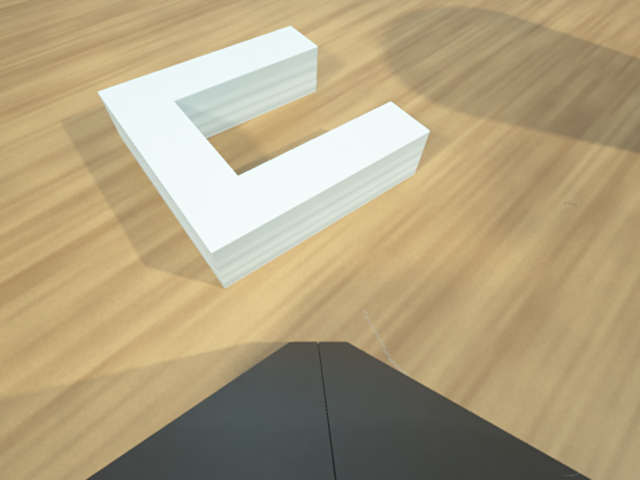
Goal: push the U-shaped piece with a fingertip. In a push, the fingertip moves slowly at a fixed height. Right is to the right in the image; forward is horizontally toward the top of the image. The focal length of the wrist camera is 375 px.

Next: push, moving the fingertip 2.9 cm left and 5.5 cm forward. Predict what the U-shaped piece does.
It slides, and turns clockwise by about 15° (seen from above).

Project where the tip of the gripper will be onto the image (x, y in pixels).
[231, 189]
